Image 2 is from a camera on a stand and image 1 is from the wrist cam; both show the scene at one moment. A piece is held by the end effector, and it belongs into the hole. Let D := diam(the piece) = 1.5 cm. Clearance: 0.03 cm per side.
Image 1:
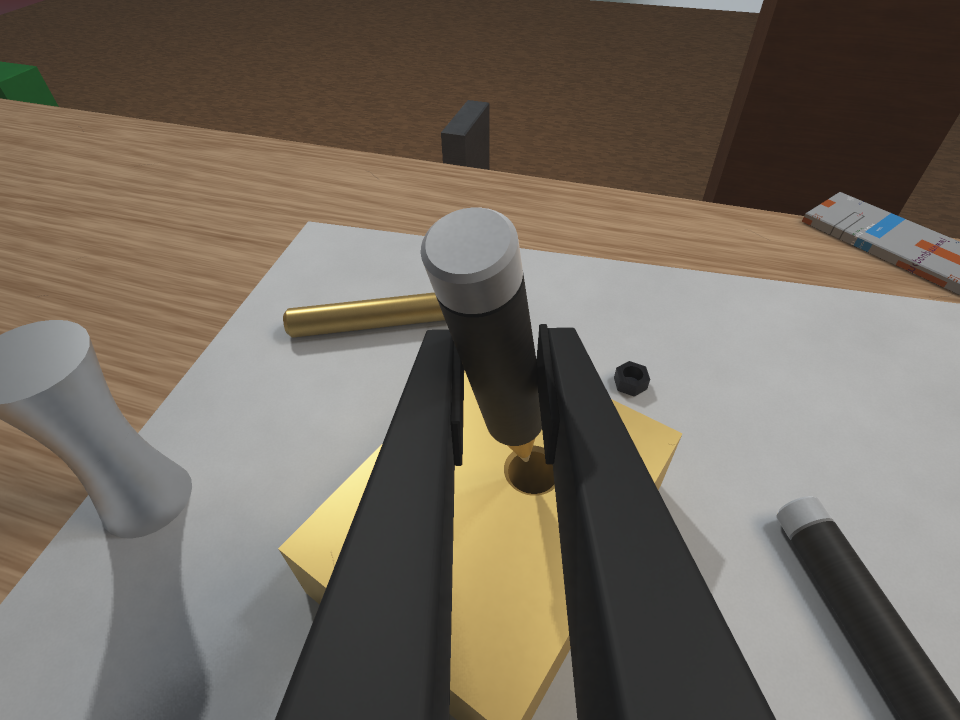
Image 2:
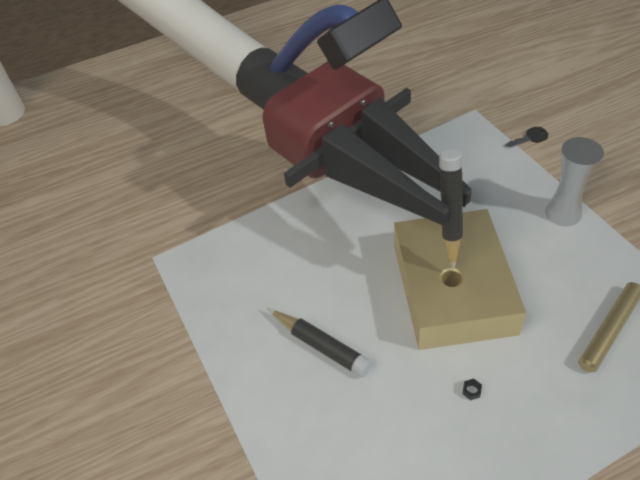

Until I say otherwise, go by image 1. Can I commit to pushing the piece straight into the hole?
Not yet. Swing the piece's rear end 6.5° right and 14.7° farther from the camera, pivoting on its bottom. Shift the piece 2 mm right and 2 mm farther from the camera. Then guide it straight in.
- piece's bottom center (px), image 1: (526, 459)
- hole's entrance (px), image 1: (532, 469)
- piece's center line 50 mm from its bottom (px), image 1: (506, 384)
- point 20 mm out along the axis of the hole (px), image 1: (536, 431)
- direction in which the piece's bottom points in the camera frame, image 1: [0.15, 0.49, 0.86]
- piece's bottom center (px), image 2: (453, 268)
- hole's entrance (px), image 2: (451, 277)
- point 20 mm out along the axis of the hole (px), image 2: (453, 262)
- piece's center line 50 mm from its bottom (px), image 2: (452, 213)
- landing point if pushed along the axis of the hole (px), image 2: (452, 274)
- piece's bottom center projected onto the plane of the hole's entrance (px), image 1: (524, 473)
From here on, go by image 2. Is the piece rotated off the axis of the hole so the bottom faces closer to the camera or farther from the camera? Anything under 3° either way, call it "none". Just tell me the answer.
closer
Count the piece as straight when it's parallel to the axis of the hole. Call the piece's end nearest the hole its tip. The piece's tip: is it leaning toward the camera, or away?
toward
